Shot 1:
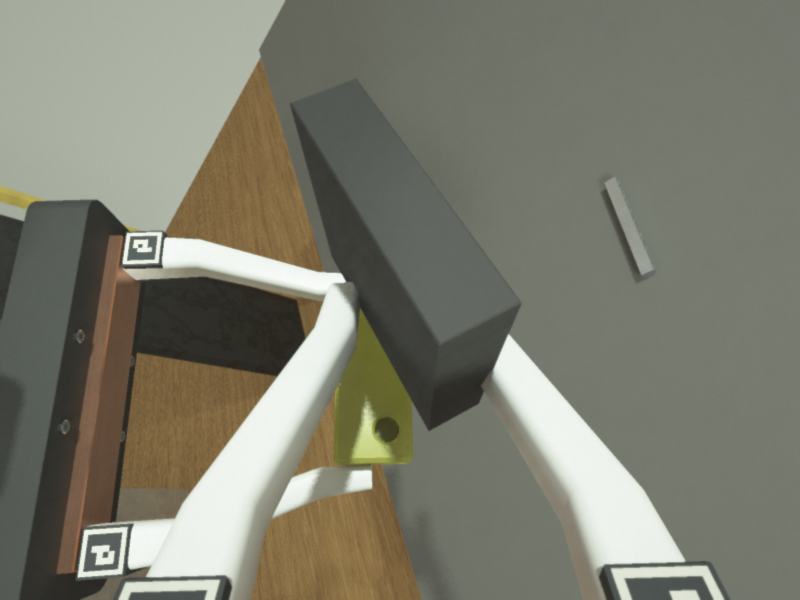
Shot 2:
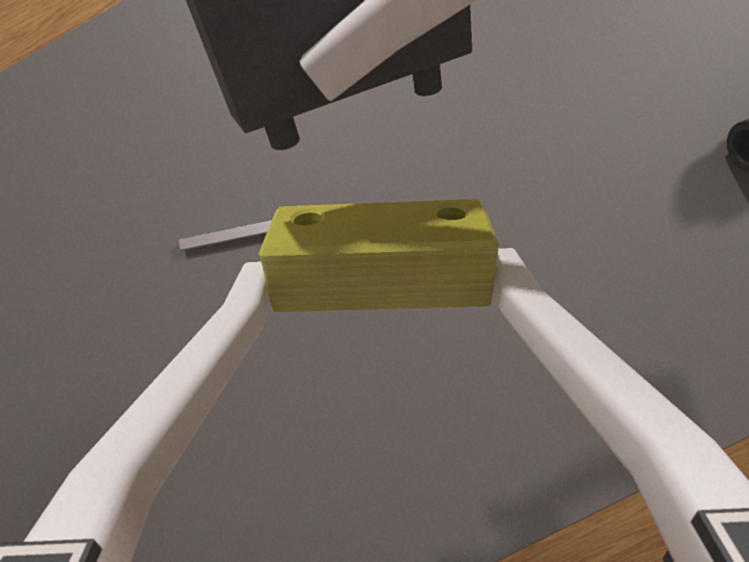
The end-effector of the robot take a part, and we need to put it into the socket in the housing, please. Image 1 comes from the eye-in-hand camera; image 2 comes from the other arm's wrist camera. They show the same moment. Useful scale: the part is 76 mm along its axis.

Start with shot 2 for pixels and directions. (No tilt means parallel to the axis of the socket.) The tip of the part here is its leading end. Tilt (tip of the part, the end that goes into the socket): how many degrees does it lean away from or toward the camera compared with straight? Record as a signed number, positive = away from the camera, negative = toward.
4°
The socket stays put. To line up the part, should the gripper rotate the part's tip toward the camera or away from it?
Rotate the tip 4° toward the camera.
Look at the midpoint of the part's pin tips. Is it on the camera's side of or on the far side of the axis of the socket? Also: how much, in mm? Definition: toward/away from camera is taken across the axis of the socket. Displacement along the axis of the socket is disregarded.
4 mm to the far side
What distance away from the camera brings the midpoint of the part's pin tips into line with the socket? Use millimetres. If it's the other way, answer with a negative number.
-4
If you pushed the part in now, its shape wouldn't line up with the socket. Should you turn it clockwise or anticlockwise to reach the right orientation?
Turn it clockwise.
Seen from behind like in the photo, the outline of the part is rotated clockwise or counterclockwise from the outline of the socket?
counterclockwise
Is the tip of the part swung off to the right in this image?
Yes.
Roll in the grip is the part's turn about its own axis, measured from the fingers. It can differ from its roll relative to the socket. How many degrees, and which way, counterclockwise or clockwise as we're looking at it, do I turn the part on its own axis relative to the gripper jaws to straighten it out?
27 degrees clockwise
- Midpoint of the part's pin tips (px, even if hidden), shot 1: (400, 336)
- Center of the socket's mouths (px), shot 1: (385, 367)
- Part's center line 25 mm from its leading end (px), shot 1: (398, 302)
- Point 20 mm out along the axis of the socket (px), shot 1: (387, 355)
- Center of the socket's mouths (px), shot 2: (378, 214)
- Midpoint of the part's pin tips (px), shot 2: (360, 117)
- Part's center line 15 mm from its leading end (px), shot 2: (349, 64)
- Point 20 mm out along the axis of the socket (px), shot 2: (376, 155)
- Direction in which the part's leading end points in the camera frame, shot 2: [0.18, 0.75, 0.64]
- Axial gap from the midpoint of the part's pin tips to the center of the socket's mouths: 30 mm
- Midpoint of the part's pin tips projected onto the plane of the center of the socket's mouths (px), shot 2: (366, 208)
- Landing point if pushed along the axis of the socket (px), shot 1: (396, 357)
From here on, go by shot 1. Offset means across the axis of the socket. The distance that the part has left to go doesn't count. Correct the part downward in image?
Yes
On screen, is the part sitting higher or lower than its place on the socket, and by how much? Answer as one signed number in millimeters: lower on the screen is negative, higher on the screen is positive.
+4 mm
